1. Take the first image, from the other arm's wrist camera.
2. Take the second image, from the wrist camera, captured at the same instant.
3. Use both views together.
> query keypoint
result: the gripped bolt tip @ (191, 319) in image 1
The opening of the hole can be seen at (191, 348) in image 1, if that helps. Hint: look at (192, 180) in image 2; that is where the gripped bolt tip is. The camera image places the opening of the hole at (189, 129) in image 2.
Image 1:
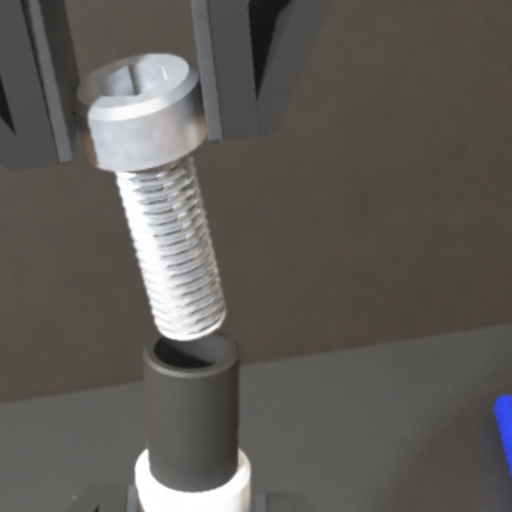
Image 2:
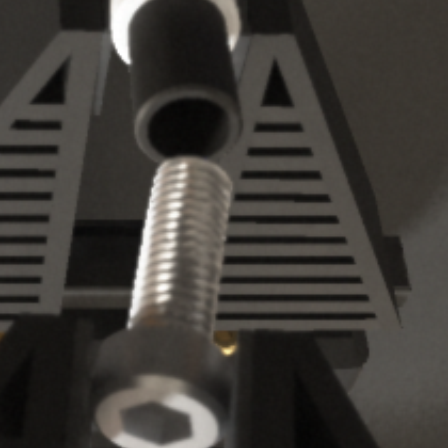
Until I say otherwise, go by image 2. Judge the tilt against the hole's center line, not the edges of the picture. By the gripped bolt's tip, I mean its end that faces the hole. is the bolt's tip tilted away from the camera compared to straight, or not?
no
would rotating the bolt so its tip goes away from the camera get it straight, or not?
yes
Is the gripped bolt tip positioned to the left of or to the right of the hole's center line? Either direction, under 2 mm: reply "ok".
ok
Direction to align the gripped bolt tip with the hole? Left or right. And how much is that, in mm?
0 mm
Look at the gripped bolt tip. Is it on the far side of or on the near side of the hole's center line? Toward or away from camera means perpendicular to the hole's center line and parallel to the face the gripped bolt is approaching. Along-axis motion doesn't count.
Far side
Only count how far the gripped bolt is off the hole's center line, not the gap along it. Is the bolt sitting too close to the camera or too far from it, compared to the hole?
Too far
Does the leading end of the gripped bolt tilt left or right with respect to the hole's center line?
Right
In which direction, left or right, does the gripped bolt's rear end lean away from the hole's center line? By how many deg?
12 deg left
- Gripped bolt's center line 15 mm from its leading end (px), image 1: (163, 204)
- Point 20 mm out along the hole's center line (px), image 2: (206, 268)
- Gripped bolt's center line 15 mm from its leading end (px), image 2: (175, 299)
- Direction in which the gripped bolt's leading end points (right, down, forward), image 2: [0.15, -0.72, 0.68]
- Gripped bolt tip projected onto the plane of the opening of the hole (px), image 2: (188, 147)
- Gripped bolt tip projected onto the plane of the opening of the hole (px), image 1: (192, 359)
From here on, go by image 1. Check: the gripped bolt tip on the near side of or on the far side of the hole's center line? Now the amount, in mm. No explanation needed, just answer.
2 mm to the near side
